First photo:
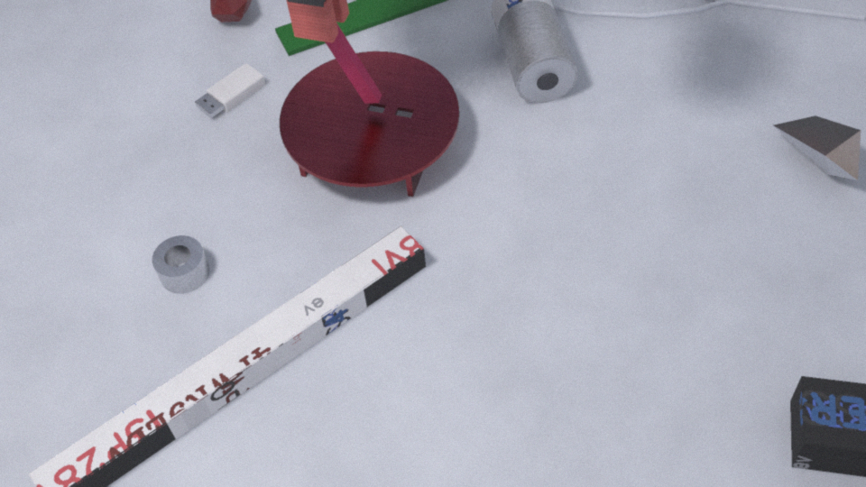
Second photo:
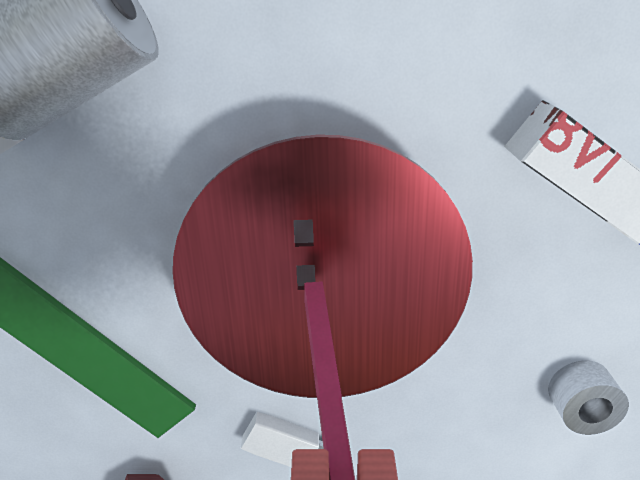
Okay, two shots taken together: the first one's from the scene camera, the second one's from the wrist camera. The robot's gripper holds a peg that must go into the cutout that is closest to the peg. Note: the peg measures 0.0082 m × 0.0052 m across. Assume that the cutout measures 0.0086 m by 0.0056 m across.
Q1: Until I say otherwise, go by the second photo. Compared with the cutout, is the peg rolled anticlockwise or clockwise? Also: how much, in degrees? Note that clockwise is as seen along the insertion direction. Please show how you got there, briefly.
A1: Across its tip, its midline runs from (304, 292) to (322, 291)
Matched to the cutout, that would run from (304, 292) to (322, 290)
So it's rolled about 2° clockwise
So: 2° clockwise

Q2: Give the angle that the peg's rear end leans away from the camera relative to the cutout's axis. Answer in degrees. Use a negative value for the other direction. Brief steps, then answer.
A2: If it were straight, the peg would be seen about 31° from end-on
It's seen about 49° from end-on
Its rear end leans 49 - 31 = 18° further from the camera, so its tip points nearer to the camera
So: +18

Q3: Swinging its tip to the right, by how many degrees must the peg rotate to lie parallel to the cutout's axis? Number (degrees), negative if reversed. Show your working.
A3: Tip at (313, 291)
50 mm back along its center line: (338, 460)
If it were straight, that would be at (313, 418)
The difference has a component of 26.6 px to the right
At about 4.65 px/mm, that's 26.6 / 4.65 = 5.7 mm
Its rear end leans asin(5.7 / 50) = 7° that way, so its tip points to the left
So: +7
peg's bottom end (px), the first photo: (373, 99)
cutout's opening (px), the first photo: (376, 107)
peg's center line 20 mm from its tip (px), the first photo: (356, 72)
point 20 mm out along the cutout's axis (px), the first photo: (372, 79)
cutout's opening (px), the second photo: (306, 277)
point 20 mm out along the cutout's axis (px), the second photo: (305, 314)
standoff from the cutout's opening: 8.5 mm
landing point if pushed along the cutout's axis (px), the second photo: (313, 277)
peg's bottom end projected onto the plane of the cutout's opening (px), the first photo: (375, 110)
